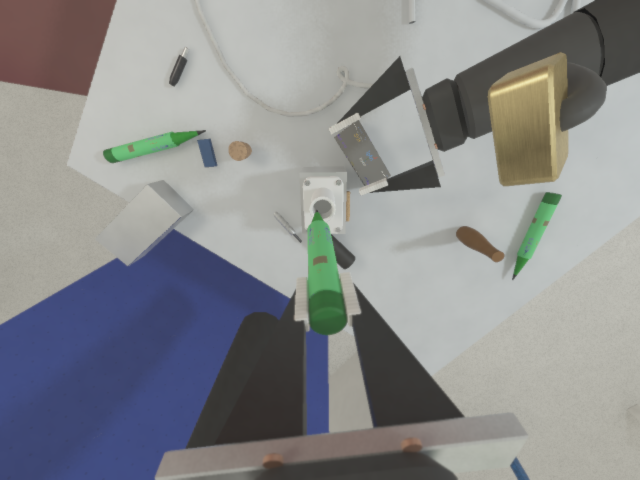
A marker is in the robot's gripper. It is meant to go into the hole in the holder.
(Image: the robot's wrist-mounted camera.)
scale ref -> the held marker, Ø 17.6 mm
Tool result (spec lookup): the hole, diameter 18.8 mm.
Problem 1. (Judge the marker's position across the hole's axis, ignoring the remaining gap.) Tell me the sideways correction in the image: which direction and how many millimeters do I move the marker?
Right, 5.5 mm
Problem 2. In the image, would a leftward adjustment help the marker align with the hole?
No
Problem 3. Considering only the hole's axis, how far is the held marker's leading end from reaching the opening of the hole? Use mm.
Can't tell exactly from this far: about 0 to 11 mm. A closer look would settle it.
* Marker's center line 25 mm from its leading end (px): (317, 221)
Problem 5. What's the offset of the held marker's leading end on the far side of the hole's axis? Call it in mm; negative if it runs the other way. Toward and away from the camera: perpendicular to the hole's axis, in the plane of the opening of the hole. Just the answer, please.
-0.3
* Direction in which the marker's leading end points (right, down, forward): [-0.06, -0.48, 0.87]
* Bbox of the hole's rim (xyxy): [312, 200, 332, 219]
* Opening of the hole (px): (322, 209)
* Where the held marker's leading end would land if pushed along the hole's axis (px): (316, 208)
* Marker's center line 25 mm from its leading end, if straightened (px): (315, 218)
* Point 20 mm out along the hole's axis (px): (322, 216)
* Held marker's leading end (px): (316, 210)
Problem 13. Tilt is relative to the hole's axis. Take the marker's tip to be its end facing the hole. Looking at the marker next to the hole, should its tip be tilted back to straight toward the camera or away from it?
Its tip should be tilted back away from the camera.
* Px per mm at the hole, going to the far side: 1.0
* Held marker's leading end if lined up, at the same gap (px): (322, 211)
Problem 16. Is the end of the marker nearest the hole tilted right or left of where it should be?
left
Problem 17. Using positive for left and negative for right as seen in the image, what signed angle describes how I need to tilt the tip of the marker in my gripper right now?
-4.8°
